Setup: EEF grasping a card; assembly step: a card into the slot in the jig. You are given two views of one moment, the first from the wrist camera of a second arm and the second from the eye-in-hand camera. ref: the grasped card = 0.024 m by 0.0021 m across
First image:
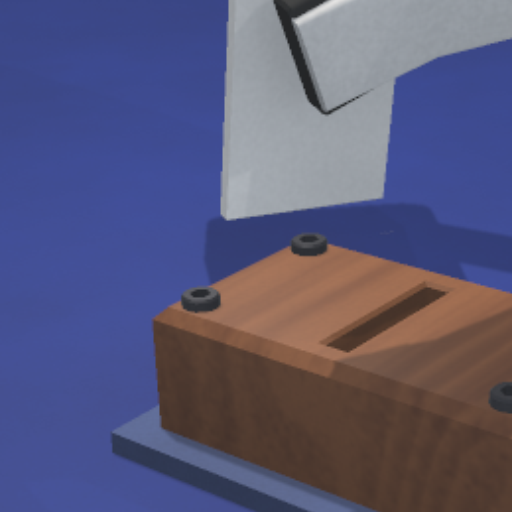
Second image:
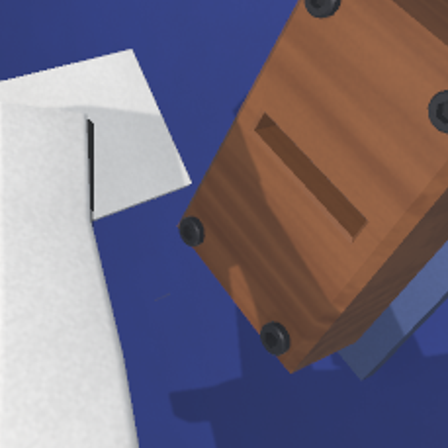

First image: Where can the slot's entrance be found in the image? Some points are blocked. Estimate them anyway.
x=388, y=315

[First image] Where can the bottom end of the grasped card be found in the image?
x=302, y=206

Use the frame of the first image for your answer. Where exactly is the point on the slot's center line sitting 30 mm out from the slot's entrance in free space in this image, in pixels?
x=388, y=120

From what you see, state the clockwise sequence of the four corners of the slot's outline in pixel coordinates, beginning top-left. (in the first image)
x=323, y=342, x=426, y=282, x=449, y=289, x=347, y=349

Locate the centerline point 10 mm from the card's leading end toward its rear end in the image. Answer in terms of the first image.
x=307, y=137

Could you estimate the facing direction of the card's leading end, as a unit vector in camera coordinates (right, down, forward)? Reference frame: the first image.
[-0.04, 0.83, 0.55]

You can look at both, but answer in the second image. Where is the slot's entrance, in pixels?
x=304, y=173

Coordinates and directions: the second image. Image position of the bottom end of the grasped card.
x=159, y=117

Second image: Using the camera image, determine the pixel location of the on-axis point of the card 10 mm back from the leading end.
x=108, y=132

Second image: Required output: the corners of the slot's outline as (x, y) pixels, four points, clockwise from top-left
x=261, y=112, x=364, y=221, x=350, y=239, x=251, y=130

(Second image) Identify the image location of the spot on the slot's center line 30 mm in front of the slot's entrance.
x=168, y=212

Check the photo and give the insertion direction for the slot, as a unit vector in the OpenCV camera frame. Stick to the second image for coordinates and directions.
[0.82, -0.19, 0.55]

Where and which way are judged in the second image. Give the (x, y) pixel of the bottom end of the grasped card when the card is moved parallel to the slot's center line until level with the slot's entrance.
x=253, y=98

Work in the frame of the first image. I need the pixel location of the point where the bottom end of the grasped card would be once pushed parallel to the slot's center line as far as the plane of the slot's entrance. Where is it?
x=306, y=348

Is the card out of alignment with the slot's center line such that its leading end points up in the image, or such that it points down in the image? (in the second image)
Up

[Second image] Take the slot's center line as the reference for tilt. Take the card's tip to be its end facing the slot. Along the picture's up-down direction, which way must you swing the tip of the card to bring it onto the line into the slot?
Downward

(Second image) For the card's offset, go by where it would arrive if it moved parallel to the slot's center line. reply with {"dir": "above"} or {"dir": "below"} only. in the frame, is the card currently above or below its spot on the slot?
{"dir": "above"}

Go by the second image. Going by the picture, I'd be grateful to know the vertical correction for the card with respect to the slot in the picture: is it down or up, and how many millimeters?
Down, 14.6 mm

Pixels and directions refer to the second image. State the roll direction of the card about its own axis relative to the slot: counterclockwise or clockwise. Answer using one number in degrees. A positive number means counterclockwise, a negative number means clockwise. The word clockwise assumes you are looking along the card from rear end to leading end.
-25

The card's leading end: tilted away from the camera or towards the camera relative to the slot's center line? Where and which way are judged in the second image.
Towards

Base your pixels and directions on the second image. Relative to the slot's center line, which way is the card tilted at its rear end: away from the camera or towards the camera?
Away

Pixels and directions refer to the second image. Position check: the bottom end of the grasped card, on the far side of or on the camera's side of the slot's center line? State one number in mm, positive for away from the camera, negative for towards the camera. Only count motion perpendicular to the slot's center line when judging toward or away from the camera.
7.3
